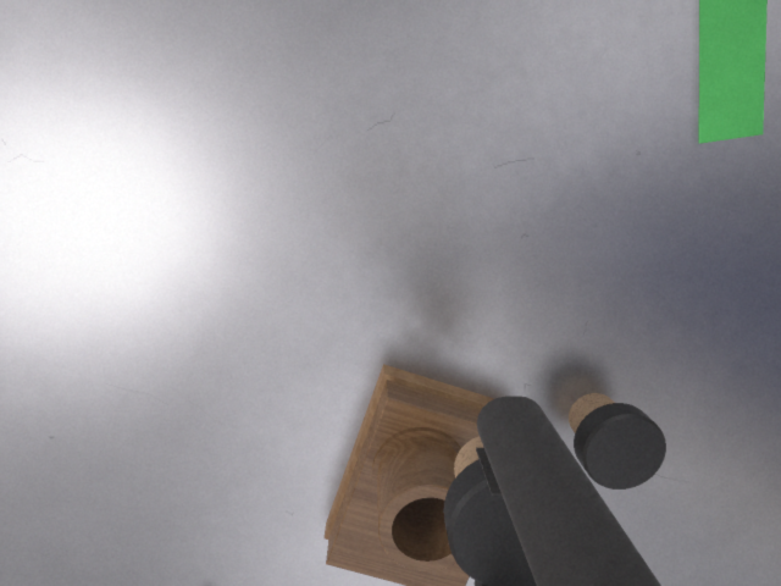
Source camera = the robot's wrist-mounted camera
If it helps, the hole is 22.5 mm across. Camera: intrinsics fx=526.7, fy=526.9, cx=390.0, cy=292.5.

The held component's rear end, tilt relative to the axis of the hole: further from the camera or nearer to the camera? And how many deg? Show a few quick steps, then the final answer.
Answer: If it were straight, the held component would be seen about 34° from end-on
It's seen about 32° from end-on
Its rear end leans 34 - 32 = 2° nearer to the camera, so its leading end points further from the camera
Answer: 2° nearer
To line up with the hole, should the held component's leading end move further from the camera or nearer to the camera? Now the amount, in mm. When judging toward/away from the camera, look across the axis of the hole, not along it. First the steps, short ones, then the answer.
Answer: Leading end at [489, 467], hole at [428, 530]
Gap along the axis ≈ 6.8 mm
Pushed straight in, it lands at [485, 454]
Its miss has a component of 60.8 px nearer to the camera
Scale that way ≈ 2.93 px/mm
Offset = 60.8 / 2.93 = 20.8 mm
Answer: 20.8 mm further
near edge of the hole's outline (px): [420, 498]
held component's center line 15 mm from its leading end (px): [501, 498]
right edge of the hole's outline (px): [464, 521]
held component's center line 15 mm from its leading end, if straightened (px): [502, 500]
